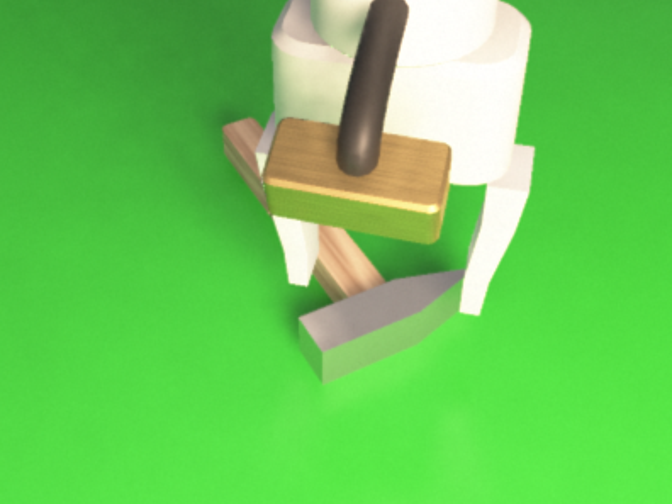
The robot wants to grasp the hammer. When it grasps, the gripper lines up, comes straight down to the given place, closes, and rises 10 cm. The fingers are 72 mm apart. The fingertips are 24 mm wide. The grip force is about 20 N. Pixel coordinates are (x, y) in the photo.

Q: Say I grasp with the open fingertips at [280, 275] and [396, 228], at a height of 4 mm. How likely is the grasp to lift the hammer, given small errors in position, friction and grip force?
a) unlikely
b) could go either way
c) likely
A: c
